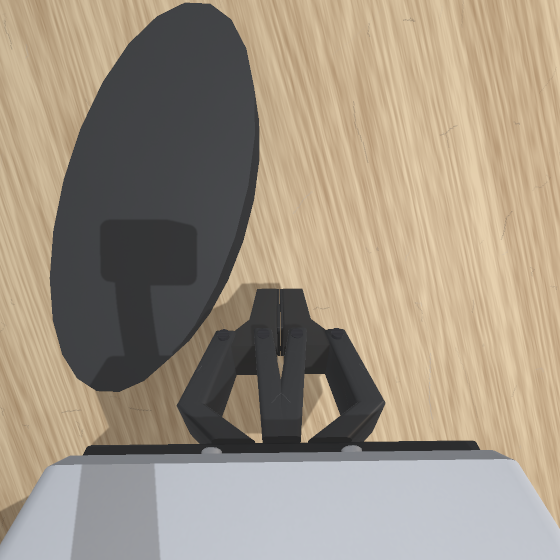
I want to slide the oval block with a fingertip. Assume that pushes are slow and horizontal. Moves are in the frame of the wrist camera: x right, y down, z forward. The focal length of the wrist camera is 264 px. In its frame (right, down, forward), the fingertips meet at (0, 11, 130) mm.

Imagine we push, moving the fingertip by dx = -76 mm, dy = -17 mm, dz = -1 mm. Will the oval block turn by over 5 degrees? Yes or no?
Yes

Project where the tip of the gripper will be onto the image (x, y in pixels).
(123, 268)

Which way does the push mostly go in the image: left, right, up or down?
left

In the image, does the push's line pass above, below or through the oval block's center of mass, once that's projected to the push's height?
Below it
